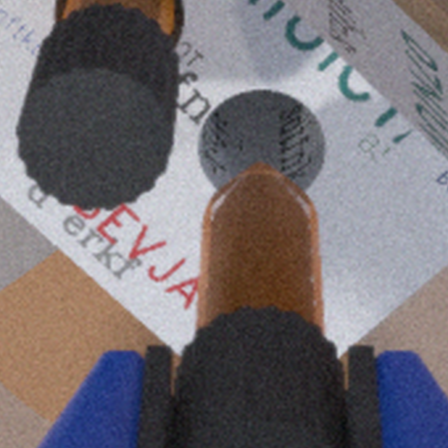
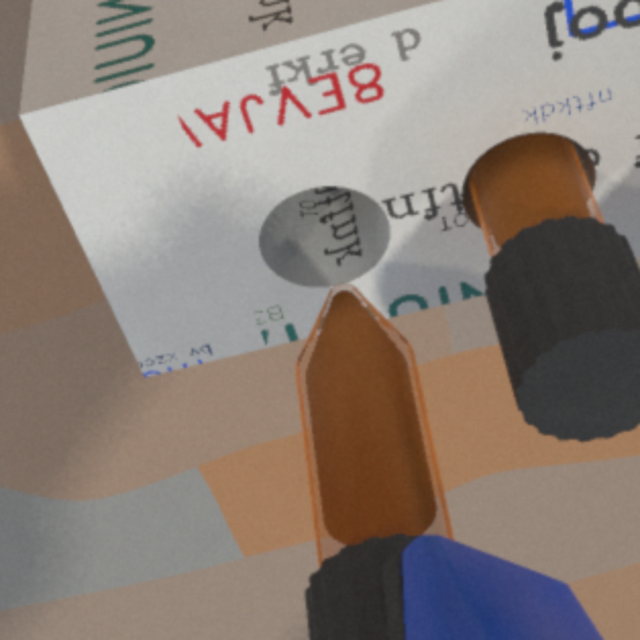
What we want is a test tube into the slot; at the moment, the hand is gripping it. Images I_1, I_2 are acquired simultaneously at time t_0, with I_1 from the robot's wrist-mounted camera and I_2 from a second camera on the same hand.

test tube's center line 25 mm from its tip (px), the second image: x=380, y=514
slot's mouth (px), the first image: x=261, y=148
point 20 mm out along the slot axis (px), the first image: x=261, y=258
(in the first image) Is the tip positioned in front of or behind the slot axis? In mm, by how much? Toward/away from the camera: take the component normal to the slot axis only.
in front, 1.0 mm
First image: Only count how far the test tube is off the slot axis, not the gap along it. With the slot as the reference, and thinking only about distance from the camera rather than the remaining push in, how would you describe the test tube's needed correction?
Further from the camera
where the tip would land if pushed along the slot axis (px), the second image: x=334, y=241
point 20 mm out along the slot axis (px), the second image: x=349, y=394
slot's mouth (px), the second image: x=324, y=238
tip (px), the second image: x=343, y=293
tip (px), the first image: x=260, y=174
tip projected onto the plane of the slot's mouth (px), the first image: x=260, y=138
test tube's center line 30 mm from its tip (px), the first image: x=260, y=366
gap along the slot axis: 7.2 mm
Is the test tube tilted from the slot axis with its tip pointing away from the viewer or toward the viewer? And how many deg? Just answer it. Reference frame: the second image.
0°
